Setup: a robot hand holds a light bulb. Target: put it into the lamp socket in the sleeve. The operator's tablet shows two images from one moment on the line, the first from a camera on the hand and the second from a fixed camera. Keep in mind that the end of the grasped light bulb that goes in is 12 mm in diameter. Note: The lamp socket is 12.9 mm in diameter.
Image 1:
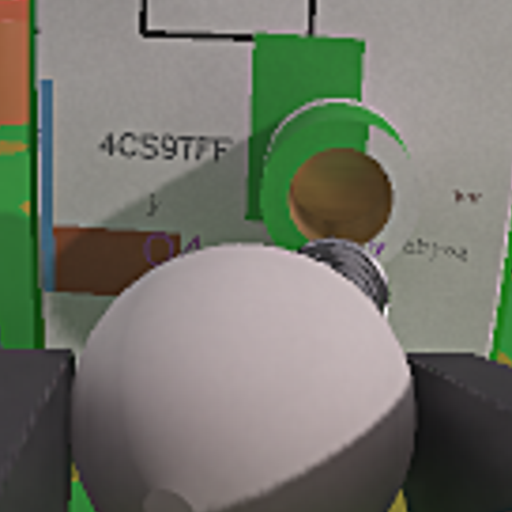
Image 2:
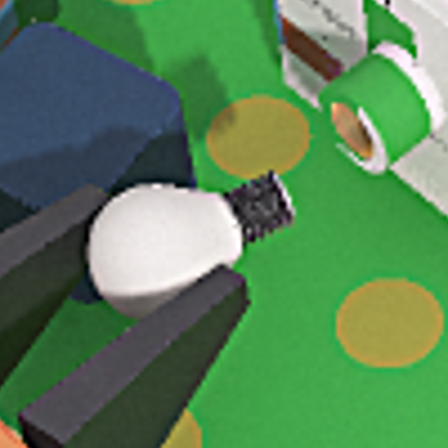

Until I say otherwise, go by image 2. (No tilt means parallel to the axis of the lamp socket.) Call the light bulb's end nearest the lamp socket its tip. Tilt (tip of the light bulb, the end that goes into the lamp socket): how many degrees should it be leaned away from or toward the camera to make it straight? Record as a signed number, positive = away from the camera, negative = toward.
11°
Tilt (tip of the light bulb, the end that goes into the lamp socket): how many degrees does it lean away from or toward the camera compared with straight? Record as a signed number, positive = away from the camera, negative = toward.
-11°
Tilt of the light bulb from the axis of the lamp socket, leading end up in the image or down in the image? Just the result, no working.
Down
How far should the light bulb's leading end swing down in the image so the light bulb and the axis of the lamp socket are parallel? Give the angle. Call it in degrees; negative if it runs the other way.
-13
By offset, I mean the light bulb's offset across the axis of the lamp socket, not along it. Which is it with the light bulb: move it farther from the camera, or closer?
Move it closer to the camera, 4.3 mm.
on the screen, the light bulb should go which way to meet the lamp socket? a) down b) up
b
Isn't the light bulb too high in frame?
No
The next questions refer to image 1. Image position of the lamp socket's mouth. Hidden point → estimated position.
(340, 199)
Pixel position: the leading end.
(337, 290)
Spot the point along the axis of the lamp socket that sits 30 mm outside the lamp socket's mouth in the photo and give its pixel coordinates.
(353, 289)
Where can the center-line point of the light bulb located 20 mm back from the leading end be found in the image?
(274, 375)
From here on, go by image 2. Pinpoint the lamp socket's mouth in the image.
(352, 130)
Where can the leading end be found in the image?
(284, 197)
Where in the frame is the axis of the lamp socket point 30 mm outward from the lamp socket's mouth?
(239, 218)
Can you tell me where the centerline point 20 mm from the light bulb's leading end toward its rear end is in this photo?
(192, 239)
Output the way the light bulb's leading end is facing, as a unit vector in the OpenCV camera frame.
[0.89, -0.44, 0.15]
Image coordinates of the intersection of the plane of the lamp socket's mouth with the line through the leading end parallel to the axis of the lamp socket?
(352, 144)
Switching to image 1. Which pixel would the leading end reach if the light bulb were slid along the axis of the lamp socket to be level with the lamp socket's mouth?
(332, 236)
